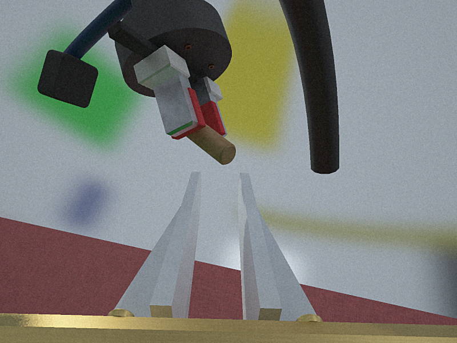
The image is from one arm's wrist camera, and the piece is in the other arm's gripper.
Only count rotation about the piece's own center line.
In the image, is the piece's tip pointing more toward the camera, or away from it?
Toward
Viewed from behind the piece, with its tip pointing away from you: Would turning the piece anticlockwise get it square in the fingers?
No
